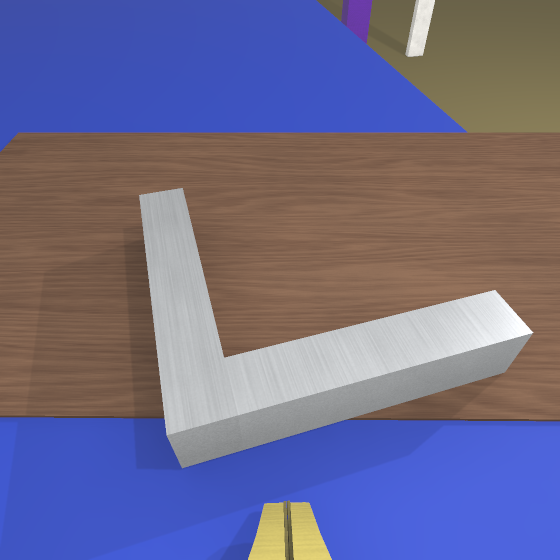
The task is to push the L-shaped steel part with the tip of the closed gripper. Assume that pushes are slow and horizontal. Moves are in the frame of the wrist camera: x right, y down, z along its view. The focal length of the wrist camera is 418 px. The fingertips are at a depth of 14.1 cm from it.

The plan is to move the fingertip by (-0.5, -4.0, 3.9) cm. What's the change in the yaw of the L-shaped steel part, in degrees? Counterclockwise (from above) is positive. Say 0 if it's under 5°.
0

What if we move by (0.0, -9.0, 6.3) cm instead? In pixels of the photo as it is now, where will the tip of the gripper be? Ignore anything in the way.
(284, 255)

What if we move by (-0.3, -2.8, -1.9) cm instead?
(278, 451)

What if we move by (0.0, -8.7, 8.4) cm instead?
(284, 262)

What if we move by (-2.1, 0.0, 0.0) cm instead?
(224, 511)
